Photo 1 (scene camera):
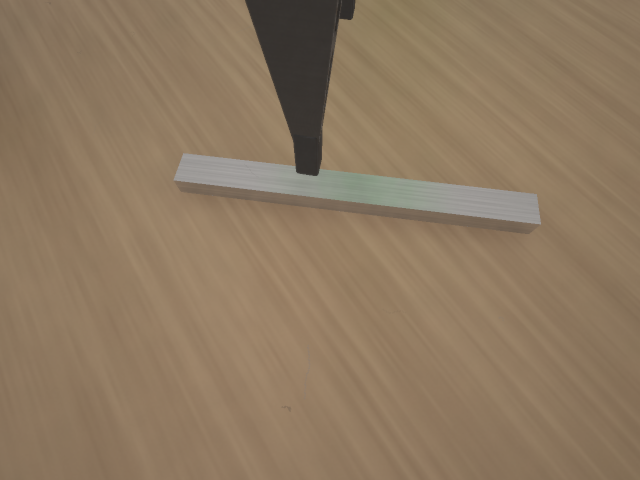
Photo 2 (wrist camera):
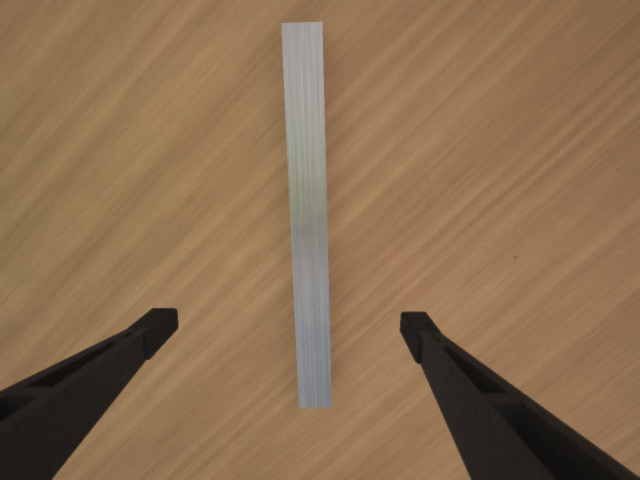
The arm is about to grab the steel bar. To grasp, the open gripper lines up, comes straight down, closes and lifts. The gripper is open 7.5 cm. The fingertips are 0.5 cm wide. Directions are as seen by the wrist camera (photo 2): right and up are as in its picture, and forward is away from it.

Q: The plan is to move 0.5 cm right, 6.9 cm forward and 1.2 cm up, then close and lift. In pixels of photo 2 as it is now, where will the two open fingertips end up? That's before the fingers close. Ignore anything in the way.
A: (241, 267) and (379, 269)

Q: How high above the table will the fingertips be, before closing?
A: 0.8 cm

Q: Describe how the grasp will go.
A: It's held firmly, and lifts cleanly.

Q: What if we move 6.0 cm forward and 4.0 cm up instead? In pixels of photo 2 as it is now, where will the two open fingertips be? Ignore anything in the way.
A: (227, 214) and (372, 216)

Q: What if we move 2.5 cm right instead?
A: (251, 318) and (472, 321)

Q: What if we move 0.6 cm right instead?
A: (197, 318) and (418, 321)

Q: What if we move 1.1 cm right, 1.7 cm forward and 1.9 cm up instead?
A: (226, 258) and (418, 261)

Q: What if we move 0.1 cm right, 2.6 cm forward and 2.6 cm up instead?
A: (206, 240) and (386, 243)

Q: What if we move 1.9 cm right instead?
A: (236, 318) and (457, 321)
